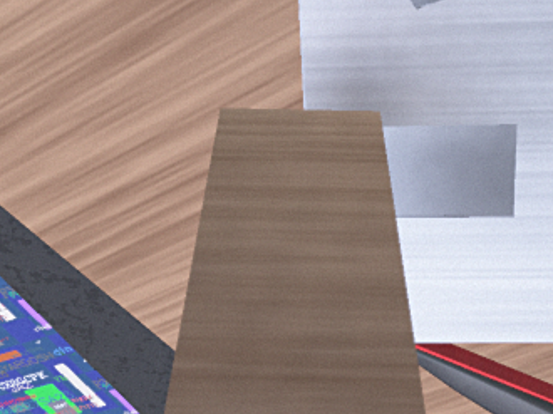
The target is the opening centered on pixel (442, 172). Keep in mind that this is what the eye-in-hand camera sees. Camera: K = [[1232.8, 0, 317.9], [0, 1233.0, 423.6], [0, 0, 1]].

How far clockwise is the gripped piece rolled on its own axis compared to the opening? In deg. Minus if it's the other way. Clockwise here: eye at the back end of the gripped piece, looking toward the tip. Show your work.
Across its tip, its midline runs from [221, 157] to [377, 160]
Matched to the opening, that would run from [221, 162] to [377, 155]
So it's rolled about 4° clockwise
Answer: 4
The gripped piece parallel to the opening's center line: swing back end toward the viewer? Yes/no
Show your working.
Tip at [299, 159]
50 mm back along its center line: [297, 290]
If it were straight, that would be at [261, 264]
The difference has a component of 20.5 px away from the viewer
At about 6.84 px/mm, that's 20.5 / 6.84 = 3.0 mm
Its back end leans asin(3.0 / 50) = 3° that way, so its tip points toward the viewer
Answer: yes
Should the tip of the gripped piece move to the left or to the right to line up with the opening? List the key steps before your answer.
Tip at [299, 159], opening at [442, 172]
Gap along the axis ≈ 19.8 mm
Pushed straight in, it lands at [310, 128]
Its miss has a component of 137.4 px to the left
Scale that way ≈ 5.39 px/mm
Offset = 137.4 / 5.39 = 25.5 mm
Answer: right
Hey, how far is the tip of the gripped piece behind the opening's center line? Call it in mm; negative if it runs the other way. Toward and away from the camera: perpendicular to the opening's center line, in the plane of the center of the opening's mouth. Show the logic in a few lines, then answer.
Tip at [299, 159], opening at [442, 172]
Gap along the axis ≈ 19.8 mm
Pushed straight in, it lands at [310, 128]
Its miss has a component of 20.7 px toward the viewer
Scale that way ≈ 5.31 px/mm
Offset = 20.7 / 5.31 = 3.9 mm
Answer: -3.9
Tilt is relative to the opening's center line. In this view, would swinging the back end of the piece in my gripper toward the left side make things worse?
No
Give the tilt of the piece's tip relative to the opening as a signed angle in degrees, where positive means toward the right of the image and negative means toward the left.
-6°
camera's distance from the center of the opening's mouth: 23.6 cm
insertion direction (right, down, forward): [0.09, -0.47, 0.88]
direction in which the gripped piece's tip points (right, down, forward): [-0.01, -0.54, 0.84]
